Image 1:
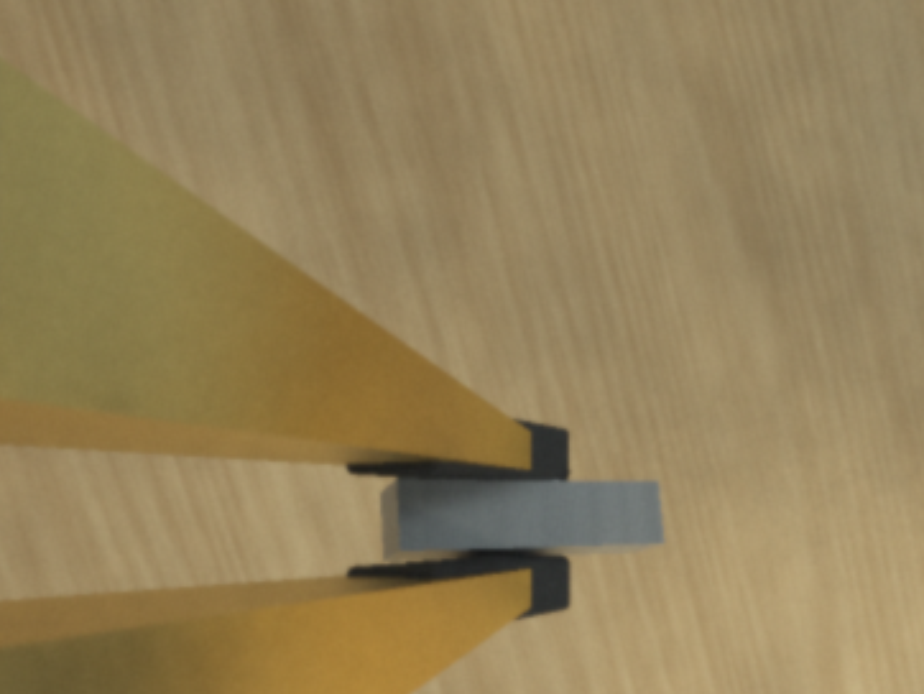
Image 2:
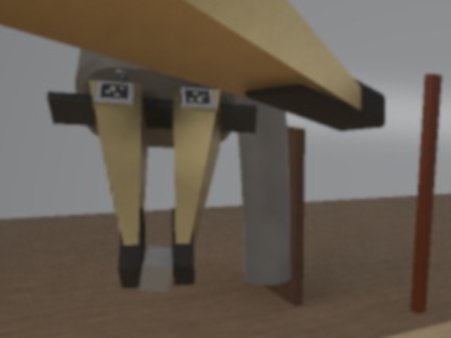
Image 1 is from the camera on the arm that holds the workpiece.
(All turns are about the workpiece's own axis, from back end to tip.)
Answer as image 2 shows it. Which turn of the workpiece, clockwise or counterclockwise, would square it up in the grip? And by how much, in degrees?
Counterclockwise, 10°
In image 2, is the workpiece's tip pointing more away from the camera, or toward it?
Toward
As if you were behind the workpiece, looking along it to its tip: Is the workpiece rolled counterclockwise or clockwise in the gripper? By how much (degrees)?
Counterclockwise, 10°
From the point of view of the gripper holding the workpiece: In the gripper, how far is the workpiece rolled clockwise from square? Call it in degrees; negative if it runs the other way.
-10
